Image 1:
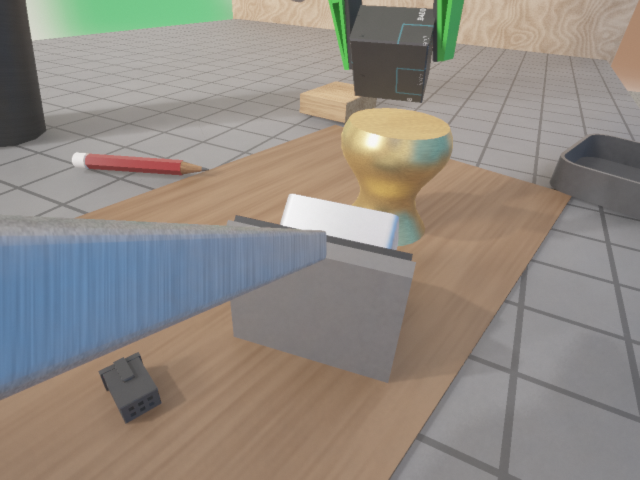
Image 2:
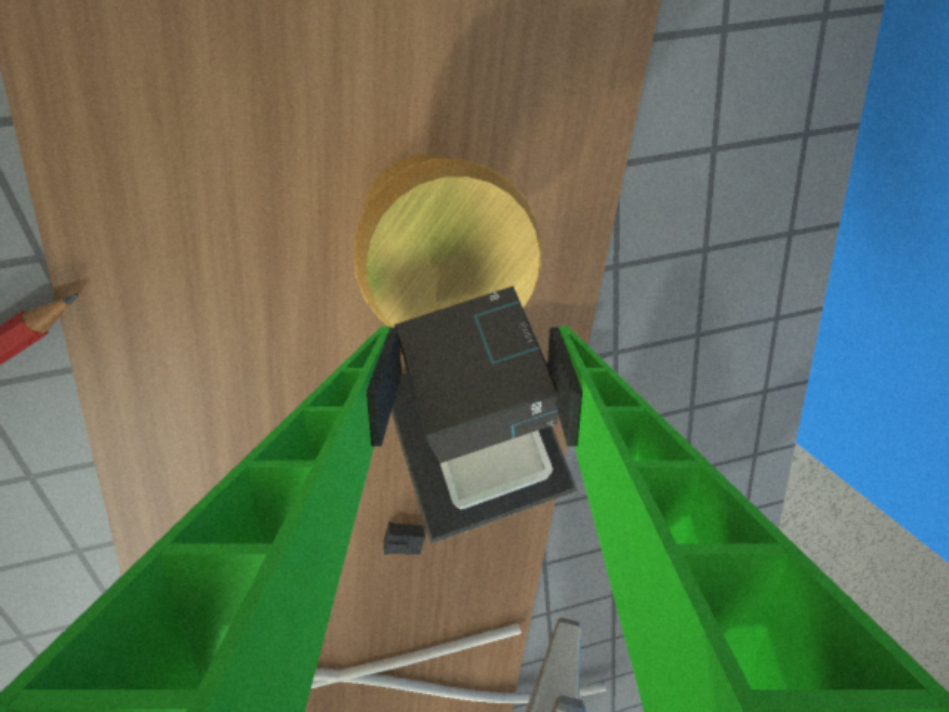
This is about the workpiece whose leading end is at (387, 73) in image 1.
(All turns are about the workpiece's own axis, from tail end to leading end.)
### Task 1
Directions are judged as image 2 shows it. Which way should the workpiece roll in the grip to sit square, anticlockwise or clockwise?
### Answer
Clockwise
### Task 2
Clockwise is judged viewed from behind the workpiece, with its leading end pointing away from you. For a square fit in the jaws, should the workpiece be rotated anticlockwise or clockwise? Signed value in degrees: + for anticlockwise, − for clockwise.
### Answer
-18
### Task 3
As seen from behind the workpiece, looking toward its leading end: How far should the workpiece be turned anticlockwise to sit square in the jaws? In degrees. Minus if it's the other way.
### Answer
-18
